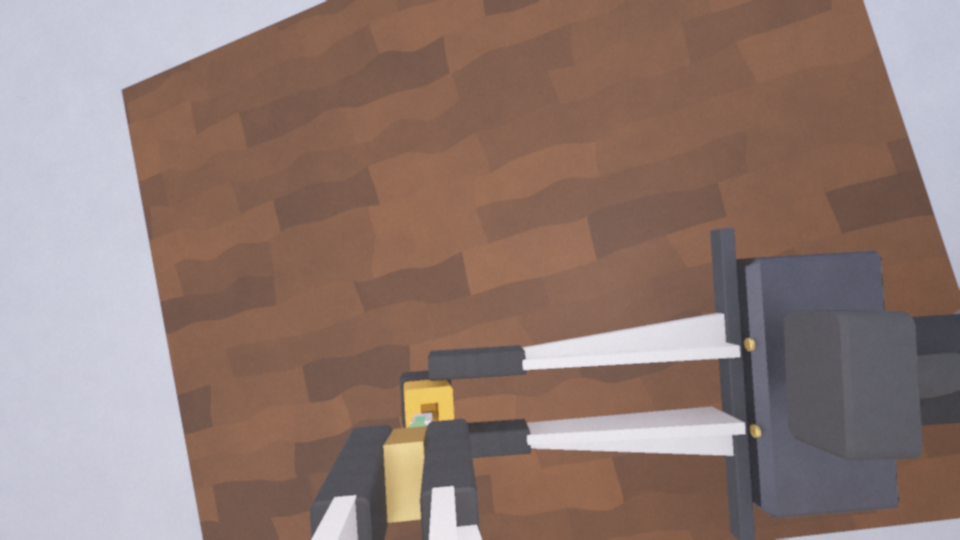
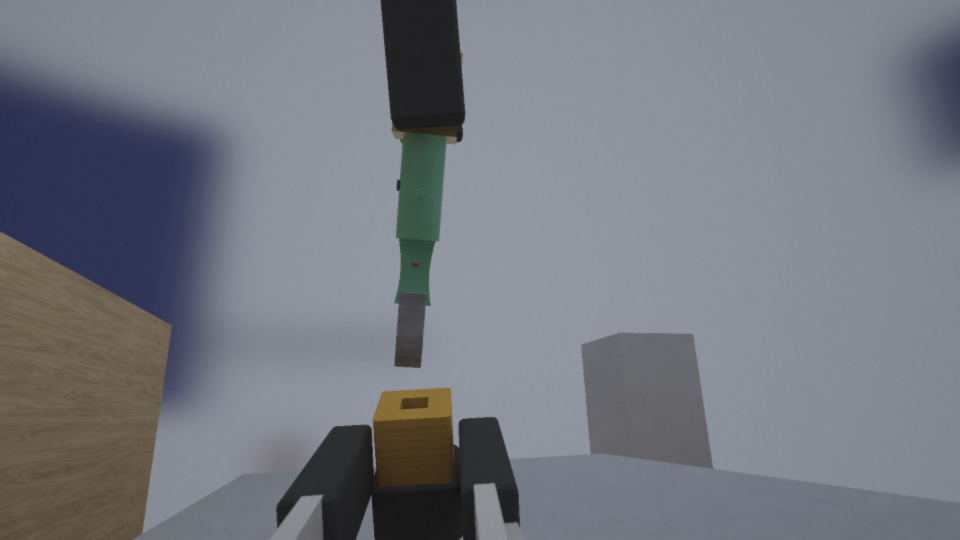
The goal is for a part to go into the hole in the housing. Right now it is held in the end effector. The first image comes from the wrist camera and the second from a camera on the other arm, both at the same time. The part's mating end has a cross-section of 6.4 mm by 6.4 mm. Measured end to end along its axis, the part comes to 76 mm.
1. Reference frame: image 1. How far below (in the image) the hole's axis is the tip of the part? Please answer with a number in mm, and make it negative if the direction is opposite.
1
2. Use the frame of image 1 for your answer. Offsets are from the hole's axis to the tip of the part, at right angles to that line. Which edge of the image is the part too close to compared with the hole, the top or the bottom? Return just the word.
bottom
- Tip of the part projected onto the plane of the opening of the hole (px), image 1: [422, 416]
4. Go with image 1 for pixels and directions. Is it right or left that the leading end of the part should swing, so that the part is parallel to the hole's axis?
Left
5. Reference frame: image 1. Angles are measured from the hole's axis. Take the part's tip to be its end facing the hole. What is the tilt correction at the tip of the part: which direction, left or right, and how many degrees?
Left, 6°
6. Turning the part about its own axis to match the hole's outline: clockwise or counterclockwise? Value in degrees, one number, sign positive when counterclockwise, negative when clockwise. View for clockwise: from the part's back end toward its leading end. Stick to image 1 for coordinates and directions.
-1
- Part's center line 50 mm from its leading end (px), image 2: [423, 161]
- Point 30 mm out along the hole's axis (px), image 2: [407, 282]
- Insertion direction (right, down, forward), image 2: [0.04, 0.99, 0.14]
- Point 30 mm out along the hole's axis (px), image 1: [436, 436]
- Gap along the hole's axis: 9 mm
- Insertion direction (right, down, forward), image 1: [-0.17, 0.03, 0.99]
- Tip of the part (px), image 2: [408, 364]
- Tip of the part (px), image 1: [423, 422]
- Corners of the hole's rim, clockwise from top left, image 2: [401, 398], [428, 396], [427, 407], [399, 409]
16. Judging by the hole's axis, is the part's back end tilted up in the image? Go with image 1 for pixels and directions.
Yes
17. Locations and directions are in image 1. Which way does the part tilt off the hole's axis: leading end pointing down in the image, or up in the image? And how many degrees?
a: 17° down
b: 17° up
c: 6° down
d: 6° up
c
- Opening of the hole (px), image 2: [414, 403]
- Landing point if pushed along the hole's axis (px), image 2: [410, 398]
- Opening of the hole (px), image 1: [429, 412]
